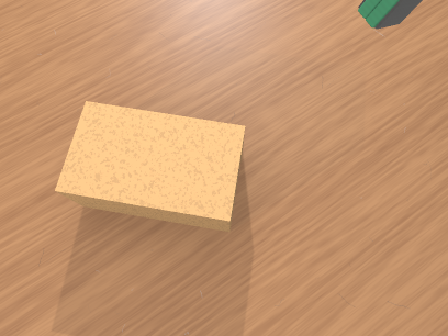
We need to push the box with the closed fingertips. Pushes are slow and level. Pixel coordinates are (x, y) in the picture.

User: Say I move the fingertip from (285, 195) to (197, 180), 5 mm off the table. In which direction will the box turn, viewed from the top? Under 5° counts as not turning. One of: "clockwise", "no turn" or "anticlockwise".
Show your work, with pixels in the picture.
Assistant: In the picture, it goes mostly left.
The center of mass is at (159, 168). Projected to the push's height, it's at (164, 176).
The push's line passes through the center of mass.
Pushing left, through the center of mass, slides it with almost no turn.
Answer: no turn
